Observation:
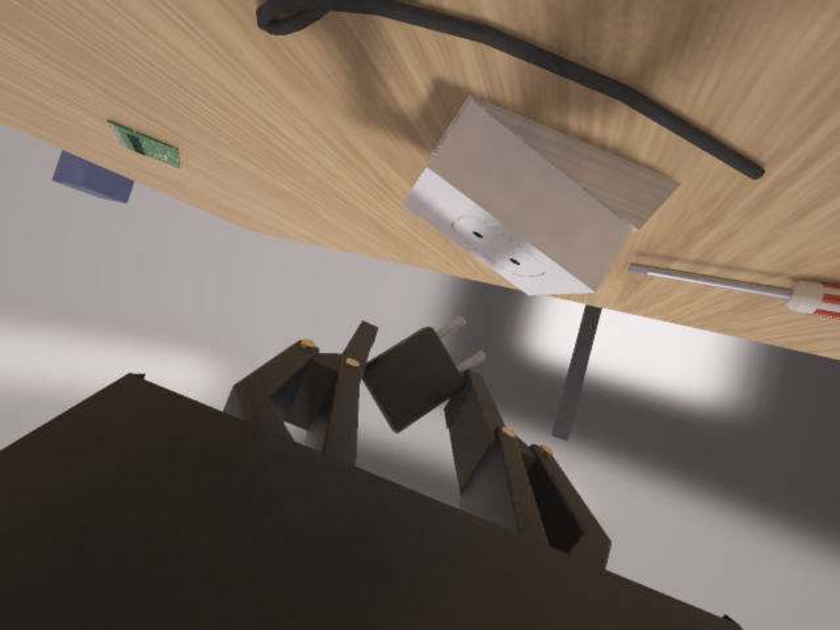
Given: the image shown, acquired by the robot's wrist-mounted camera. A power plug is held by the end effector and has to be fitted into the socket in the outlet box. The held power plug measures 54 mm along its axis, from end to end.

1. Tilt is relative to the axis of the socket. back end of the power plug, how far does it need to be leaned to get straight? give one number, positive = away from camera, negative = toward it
+13°
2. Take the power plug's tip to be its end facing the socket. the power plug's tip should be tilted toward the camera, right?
yes
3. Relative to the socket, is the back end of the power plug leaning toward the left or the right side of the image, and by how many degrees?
Toward the left side, 24 degrees
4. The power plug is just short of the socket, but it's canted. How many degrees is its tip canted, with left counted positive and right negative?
-24°
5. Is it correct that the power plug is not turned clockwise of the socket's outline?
Yes
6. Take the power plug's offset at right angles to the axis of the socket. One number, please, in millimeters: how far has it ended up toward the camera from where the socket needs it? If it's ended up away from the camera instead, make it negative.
-32.1 mm
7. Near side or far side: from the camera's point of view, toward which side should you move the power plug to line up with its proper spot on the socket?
Near side
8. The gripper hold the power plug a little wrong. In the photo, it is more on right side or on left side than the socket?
Right side
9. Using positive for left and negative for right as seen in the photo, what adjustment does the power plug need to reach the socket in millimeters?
+11.6 mm
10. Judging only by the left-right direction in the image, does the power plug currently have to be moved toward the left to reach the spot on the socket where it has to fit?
Yes
